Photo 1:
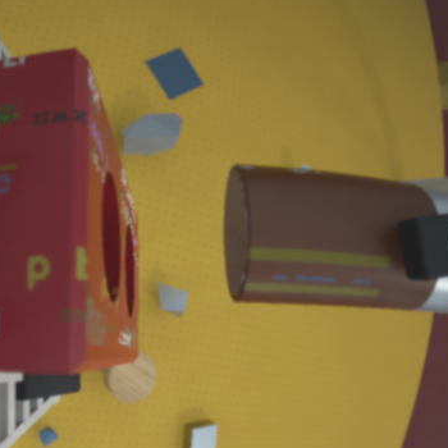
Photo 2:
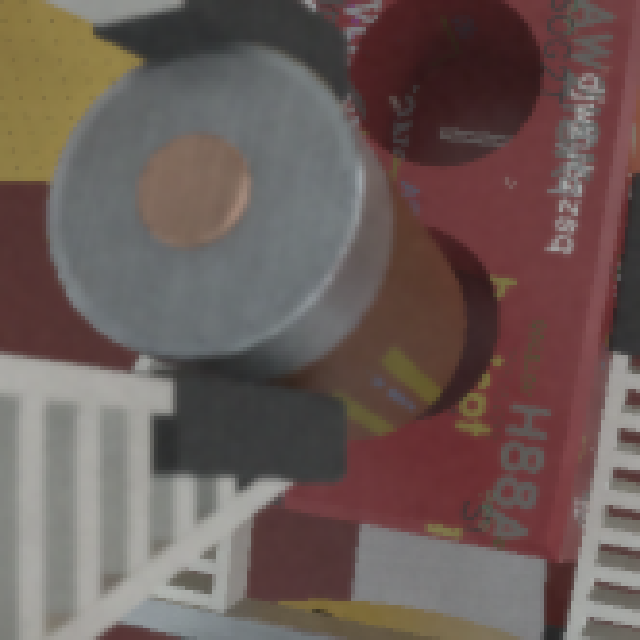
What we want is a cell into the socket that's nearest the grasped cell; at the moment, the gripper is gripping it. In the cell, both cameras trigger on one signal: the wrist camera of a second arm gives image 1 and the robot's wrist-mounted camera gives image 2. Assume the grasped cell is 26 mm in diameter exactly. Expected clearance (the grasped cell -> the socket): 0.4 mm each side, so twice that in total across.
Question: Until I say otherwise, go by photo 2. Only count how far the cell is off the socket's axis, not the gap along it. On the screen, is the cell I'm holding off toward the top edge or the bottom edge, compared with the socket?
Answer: bottom

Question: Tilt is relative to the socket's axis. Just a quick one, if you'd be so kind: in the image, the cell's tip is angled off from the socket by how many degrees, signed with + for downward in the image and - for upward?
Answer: +2°
